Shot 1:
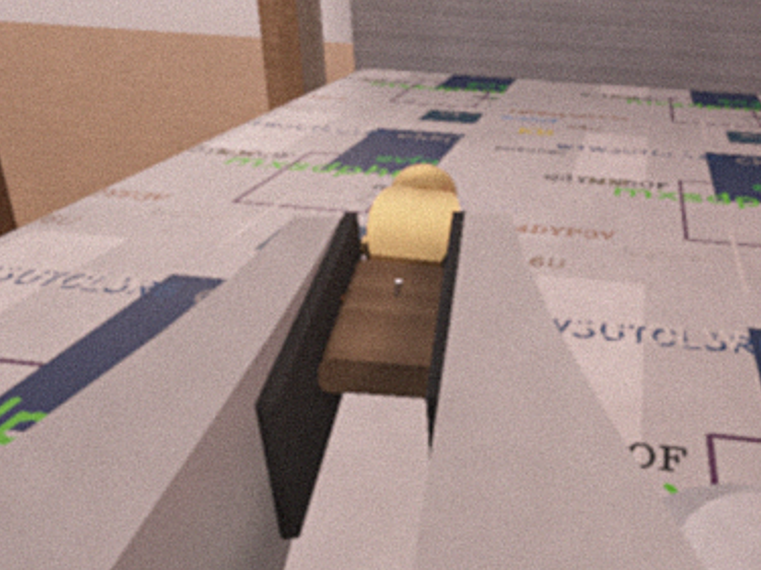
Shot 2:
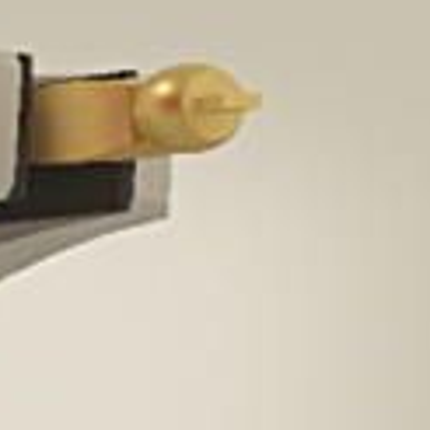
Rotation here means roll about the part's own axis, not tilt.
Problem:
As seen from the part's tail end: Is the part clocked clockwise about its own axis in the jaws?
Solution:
Yes

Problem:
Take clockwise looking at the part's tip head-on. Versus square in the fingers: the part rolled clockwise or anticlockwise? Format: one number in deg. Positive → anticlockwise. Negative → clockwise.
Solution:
8.5

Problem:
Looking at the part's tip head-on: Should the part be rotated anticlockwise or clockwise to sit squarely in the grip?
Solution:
Clockwise
